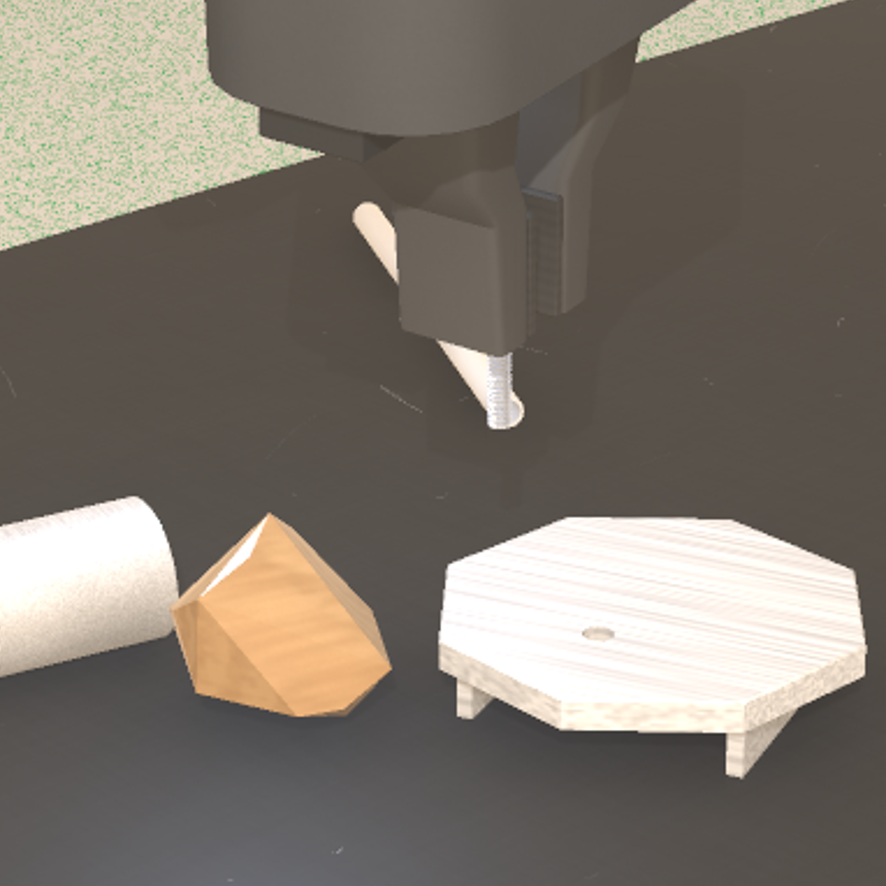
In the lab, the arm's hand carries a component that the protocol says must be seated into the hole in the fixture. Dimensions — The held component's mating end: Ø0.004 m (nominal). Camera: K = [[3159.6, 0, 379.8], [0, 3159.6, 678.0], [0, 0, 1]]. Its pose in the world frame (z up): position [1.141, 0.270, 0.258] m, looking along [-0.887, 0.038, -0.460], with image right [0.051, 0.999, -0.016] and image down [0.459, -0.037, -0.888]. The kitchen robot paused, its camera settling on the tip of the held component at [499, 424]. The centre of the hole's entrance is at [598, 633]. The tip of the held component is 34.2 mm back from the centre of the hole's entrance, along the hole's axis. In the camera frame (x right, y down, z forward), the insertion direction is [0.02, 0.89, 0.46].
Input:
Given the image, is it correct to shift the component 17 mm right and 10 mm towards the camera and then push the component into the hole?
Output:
No. Tilt the component's upper end 6° away from the camera, pivoting on its tip. Then make that move, and push it straight in.

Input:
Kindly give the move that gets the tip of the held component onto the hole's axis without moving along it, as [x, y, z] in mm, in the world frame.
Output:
[11.7, 16.0, 0.0]

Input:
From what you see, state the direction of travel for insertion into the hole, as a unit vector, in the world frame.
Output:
[0.00, 0.00, -1.00]

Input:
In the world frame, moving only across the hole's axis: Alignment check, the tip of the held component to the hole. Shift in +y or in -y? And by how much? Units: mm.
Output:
+y, 16 mm
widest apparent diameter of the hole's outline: 32 px
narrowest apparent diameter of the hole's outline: 14 px
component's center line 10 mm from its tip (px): [499, 371]
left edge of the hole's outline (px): [582, 633]
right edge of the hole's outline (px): [614, 634]
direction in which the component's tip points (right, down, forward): [0.02, 0.84, 0.55]
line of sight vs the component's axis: 61°
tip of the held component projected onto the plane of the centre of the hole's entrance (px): [499, 607]
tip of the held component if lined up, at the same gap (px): [601, 448]
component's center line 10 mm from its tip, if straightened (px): [499, 369]
